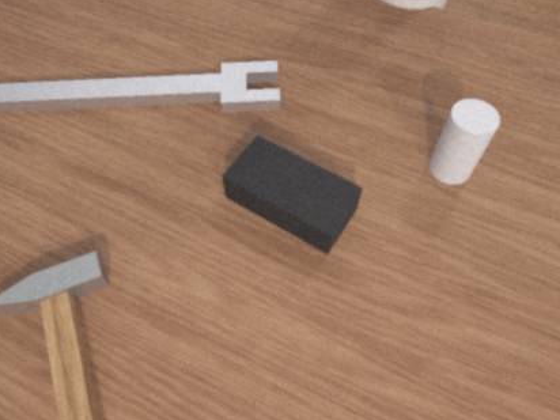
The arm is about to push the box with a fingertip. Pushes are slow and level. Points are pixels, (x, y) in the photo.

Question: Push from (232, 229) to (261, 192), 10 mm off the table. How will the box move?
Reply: It slides, and turns clockwise by about 30° (seen from above).
